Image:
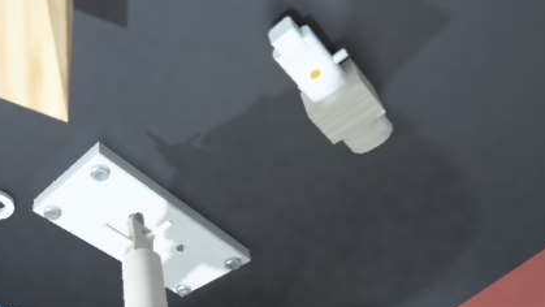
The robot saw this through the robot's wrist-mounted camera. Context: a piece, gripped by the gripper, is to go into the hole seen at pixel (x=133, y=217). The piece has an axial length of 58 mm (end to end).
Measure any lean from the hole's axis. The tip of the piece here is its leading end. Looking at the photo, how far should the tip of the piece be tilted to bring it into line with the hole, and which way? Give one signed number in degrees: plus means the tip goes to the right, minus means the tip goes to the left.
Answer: 2°

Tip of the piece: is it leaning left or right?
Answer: Left.

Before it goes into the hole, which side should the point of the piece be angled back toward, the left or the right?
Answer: It should be angled back toward the right.

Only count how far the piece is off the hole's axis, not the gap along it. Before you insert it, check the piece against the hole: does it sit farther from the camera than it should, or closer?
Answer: Closer

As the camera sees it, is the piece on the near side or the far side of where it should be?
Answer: the near side

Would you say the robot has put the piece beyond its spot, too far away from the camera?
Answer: No

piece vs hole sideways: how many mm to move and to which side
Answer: 1.3 mm, left
